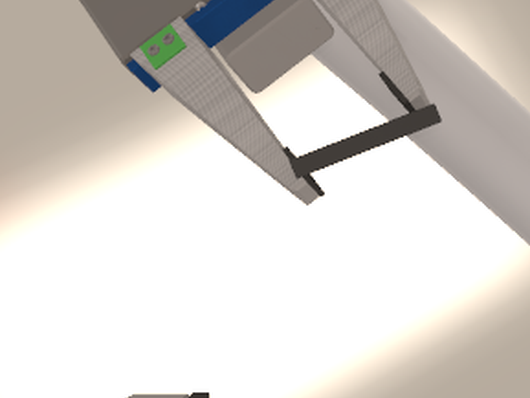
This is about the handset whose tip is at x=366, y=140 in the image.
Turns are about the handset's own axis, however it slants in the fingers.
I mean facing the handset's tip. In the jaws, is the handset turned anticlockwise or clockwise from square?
clockwise

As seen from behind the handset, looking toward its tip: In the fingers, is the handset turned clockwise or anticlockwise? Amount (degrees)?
anticlockwise, 17°

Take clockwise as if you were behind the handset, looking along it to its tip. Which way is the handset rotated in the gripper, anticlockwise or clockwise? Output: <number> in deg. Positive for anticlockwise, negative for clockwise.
17
